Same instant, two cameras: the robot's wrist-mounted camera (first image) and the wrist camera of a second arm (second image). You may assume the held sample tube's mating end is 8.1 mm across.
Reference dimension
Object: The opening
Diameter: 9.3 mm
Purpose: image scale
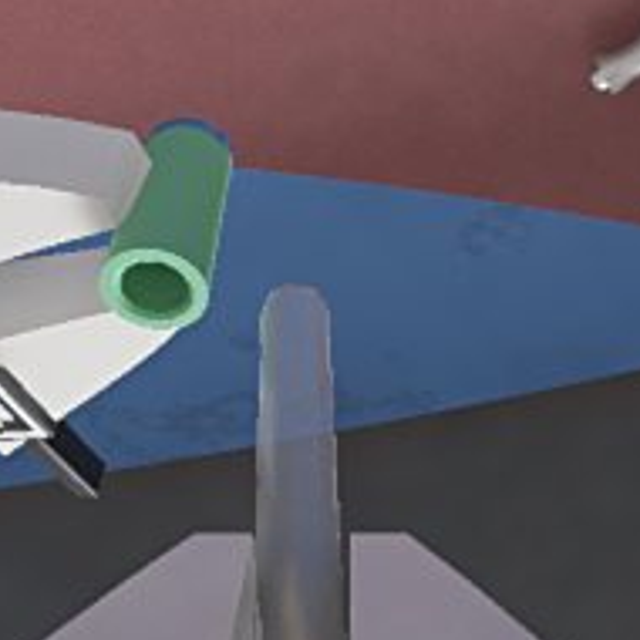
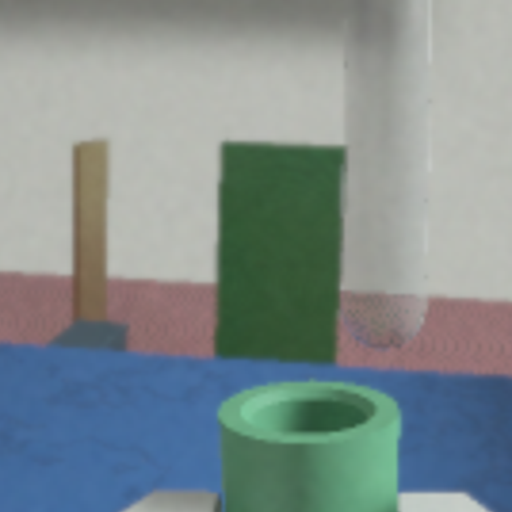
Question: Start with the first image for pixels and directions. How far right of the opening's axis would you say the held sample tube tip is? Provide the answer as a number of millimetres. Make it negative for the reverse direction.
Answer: +17.9
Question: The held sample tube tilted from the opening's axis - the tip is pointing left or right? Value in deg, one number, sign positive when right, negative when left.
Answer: -2
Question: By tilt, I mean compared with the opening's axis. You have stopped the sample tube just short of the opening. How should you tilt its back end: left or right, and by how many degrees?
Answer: Left, 2°
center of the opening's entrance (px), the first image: (153, 291)
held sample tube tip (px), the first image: (294, 295)
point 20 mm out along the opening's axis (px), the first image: (124, 416)
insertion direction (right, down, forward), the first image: [0.00, -0.73, 0.68]
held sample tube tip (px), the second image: (382, 347)
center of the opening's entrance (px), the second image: (308, 409)
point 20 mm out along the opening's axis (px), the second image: (305, 153)
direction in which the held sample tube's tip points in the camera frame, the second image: [-0.01, 0.98, 0.19]
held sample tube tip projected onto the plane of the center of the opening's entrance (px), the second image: (382, 349)
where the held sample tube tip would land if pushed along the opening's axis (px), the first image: (294, 293)
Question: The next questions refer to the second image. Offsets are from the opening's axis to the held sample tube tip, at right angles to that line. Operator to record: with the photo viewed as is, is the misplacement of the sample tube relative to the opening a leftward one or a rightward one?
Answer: Rightward
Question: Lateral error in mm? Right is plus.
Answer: 6.5 mm
